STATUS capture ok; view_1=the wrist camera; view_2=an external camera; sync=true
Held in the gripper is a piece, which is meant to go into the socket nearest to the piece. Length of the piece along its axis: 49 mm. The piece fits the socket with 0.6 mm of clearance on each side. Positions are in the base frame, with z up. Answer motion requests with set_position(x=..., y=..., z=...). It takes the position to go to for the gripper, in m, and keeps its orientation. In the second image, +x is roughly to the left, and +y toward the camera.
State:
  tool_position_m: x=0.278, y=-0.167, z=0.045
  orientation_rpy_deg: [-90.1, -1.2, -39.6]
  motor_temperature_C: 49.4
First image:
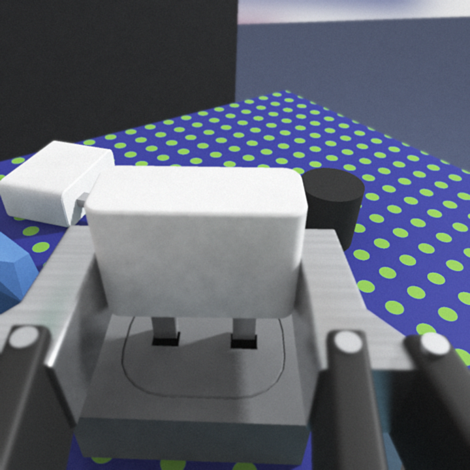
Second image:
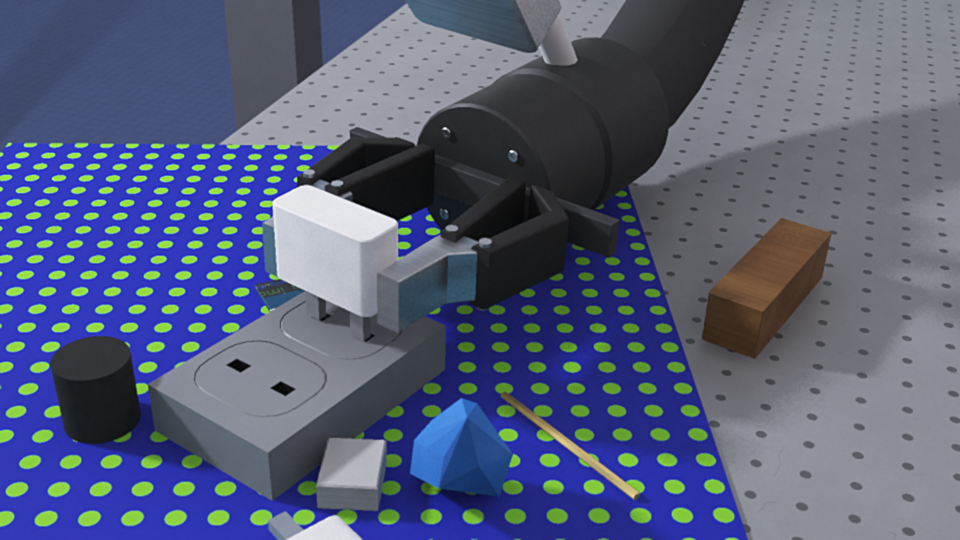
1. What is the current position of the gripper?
x=0.278, y=-0.167, z=0.045

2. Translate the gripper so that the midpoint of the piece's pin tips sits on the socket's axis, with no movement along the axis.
set_position(x=0.277, y=-0.168, z=0.045)
